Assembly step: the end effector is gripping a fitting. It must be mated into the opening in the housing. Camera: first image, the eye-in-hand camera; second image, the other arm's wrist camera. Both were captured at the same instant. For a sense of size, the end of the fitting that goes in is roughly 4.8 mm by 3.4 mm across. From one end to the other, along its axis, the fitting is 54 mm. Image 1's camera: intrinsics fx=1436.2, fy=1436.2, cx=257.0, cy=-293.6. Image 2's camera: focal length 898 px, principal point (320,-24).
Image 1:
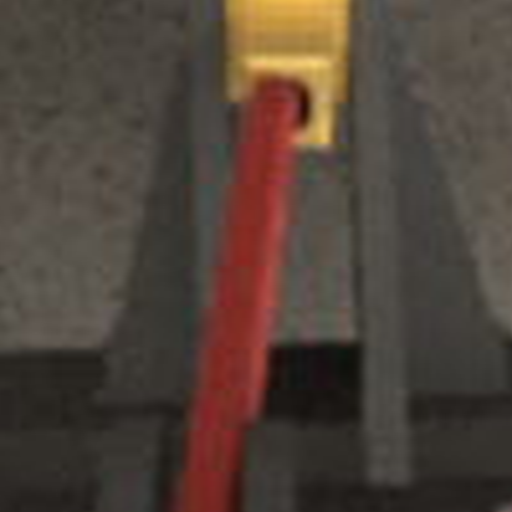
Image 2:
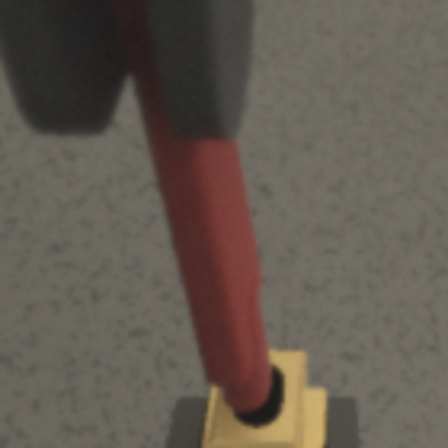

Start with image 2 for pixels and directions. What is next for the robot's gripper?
Tilt the fitting's tail end 5 degrees right, pivoting on its leading end. Shift the fitting 0.8 mm right and 0.8 mm to the near side. Then push it straight in.
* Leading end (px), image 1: (273,100)
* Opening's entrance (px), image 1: (286,106)
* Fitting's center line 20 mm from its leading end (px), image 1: (239,323)
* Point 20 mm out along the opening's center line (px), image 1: (286,331)
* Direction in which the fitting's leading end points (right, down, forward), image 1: [0.11, -0.39, 0.91]
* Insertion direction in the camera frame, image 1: [0.02, -0.39, 0.92]
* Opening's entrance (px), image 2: (258,393)
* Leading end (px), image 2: (247,381)
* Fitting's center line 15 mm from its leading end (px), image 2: (215,233)
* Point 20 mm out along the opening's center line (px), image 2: (247,189)
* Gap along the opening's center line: 0.3 mm
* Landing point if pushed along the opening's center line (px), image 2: (247,383)
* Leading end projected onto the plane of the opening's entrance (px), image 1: (273,97)
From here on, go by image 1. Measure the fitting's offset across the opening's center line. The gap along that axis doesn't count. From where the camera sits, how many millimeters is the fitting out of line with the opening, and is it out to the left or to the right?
0.9 mm, to the left
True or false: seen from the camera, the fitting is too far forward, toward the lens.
True
